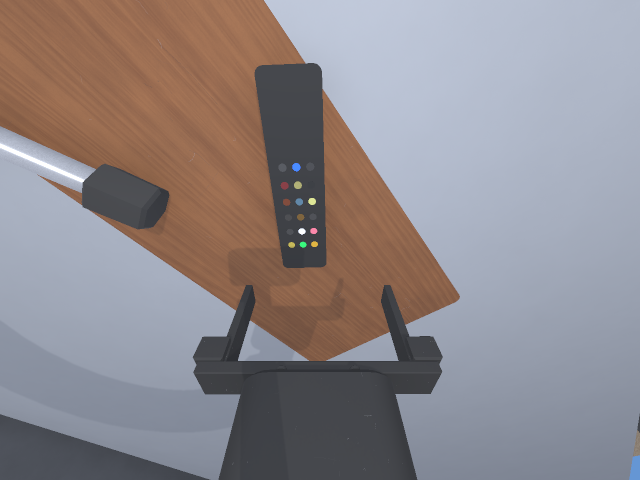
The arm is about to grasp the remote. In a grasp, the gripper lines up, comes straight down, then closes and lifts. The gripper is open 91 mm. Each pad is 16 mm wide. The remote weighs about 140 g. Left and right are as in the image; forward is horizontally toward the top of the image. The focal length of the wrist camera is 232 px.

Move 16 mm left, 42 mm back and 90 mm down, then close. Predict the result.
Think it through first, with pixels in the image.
Open fingertips: [264, 262] and [344, 262]
Their height above the table: 13 mm
Way in: clear.
The fingers overlap it by 7 mm from their tips.
Width at the pads: 47 mm
Once gripped, the pads press on it head-on.
Weight: about 140 g
Center of mass: [299, 185], 87 mm horizontally from the middle of where it's gripped
The pads can hold that.
Answer: It's held firmly, and lifts cleanly.

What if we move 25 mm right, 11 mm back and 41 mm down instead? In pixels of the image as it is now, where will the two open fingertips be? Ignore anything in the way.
[295, 267] and [397, 268]

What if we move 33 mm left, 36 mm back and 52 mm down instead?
[238, 280] and [331, 281]

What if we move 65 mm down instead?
[270, 242] and [366, 243]

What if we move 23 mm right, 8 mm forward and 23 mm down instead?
[289, 263] and [405, 264]

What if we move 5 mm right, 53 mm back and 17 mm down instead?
[273, 322] and [374, 321]

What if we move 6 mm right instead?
[263, 292] and [391, 293]

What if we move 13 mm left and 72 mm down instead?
[258, 239] and [351, 239]

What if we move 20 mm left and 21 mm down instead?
[235, 273] and [350, 273]
